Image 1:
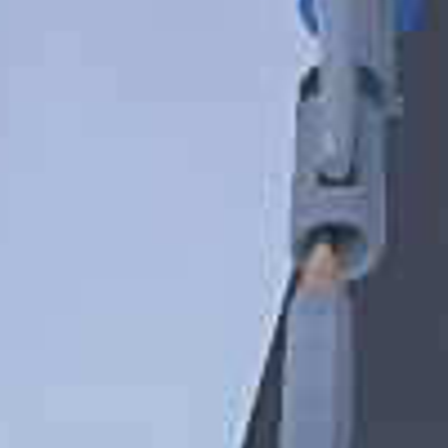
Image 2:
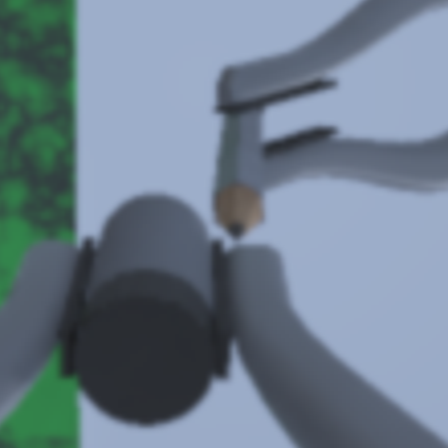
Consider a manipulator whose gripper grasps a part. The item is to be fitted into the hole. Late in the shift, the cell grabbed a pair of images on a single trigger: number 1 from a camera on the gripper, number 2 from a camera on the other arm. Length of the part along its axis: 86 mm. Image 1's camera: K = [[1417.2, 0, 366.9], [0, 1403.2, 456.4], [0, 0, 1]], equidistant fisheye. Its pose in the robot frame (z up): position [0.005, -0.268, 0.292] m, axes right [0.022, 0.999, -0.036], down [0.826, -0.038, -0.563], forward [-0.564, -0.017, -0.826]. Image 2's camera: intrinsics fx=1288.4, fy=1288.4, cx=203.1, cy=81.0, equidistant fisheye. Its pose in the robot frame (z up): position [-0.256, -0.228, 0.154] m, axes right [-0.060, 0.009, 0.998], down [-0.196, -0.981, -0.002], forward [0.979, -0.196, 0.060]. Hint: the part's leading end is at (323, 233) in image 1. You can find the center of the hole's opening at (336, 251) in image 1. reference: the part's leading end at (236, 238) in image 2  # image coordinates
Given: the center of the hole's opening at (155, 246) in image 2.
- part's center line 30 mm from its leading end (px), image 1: (316, 415)
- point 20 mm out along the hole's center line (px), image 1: (333, 366)
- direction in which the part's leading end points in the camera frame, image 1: [0.00, -0.76, 0.64]
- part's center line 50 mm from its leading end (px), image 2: (241, 143)
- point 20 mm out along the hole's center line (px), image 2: (159, 199)
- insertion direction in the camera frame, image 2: [0.01, 0.17, -0.98]
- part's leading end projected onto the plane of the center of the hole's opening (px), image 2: (238, 255)
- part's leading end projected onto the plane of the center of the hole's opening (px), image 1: (324, 198)
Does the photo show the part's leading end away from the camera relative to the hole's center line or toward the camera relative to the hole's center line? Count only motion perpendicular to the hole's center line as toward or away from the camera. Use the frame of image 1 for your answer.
toward
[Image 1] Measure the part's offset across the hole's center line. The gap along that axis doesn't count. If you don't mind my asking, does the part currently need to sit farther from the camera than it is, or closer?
farther
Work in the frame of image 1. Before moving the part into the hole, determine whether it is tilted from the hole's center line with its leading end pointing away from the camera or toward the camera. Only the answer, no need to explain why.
away
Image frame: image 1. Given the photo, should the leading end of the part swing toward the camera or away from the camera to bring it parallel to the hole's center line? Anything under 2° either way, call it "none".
toward
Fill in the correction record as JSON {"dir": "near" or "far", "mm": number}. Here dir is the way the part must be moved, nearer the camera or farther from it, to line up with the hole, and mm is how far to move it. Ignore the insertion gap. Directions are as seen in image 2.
{"dir": "near", "mm": 1.1}
